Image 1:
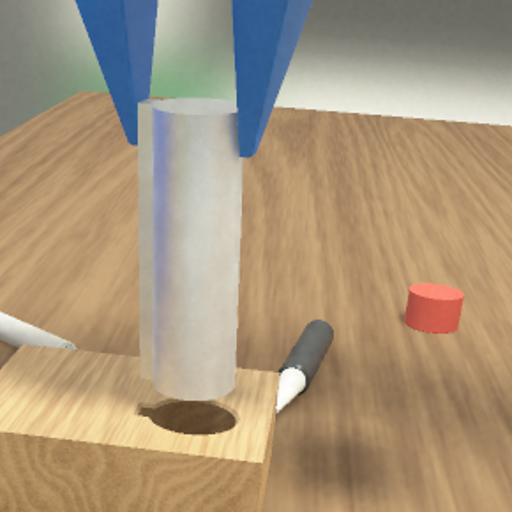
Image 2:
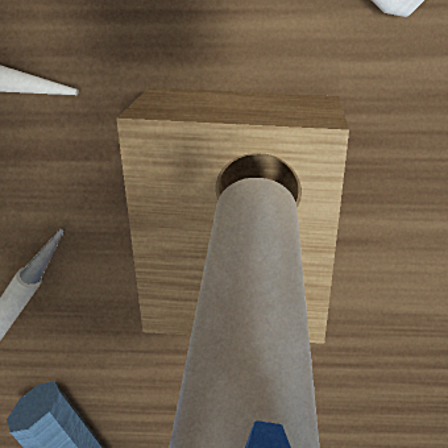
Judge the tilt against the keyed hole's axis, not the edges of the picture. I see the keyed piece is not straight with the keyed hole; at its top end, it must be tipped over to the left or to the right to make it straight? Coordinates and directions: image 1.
It must be tipped to the right.
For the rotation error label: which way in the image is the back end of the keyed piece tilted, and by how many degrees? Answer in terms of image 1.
Left, 3°
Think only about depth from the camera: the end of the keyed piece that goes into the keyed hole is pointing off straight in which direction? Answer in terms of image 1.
Away from the camera
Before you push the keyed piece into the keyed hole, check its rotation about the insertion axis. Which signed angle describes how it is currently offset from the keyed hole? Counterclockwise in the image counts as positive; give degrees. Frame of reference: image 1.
-13°
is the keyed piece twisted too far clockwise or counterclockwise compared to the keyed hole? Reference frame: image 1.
clockwise
